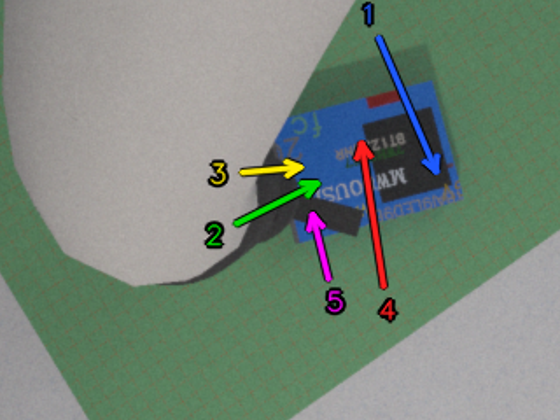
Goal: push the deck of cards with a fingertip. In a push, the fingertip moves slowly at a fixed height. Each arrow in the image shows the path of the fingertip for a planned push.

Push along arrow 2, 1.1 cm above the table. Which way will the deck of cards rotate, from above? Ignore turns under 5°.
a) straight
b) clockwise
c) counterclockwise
a

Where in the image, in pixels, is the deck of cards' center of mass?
[364, 161]

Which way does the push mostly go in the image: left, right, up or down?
right

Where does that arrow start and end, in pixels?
From [236, 223] to [317, 183]
